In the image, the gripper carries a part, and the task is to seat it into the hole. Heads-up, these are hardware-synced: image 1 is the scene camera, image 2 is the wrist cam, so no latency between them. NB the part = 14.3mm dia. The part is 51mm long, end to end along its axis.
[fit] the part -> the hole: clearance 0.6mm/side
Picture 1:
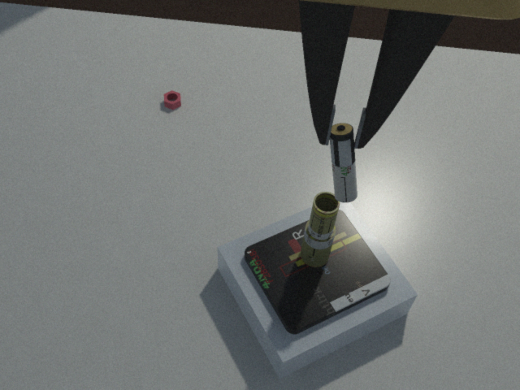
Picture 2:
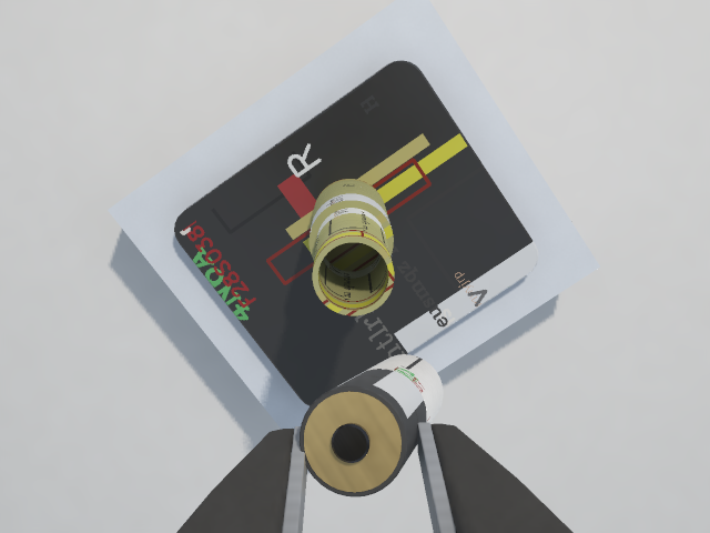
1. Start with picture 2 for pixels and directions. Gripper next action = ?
Tilt the part's rear end 10° right and 18° to the far side, pivoting on its leading end. Shift the part 7.4 mm left and 15.6 mm to the near side. Then guide it straight in.

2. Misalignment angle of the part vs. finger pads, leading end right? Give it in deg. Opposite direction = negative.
12
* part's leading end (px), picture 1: x=346, y=196
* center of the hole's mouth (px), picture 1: x=326, y=202
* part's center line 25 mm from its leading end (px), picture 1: x=343, y=163
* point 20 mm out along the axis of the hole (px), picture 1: x=330, y=185
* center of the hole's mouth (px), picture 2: x=353, y=276
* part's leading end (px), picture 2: x=405, y=392
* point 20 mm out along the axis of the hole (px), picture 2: x=355, y=304
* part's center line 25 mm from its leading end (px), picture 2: x=383, y=412
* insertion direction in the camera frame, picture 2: [-0.02, -0.25, 0.97]
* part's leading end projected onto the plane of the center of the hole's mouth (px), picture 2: x=395, y=338
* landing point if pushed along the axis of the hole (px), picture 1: x=339, y=221

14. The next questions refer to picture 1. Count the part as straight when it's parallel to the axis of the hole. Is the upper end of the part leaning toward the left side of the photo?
Yes

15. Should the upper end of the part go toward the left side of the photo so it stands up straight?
No
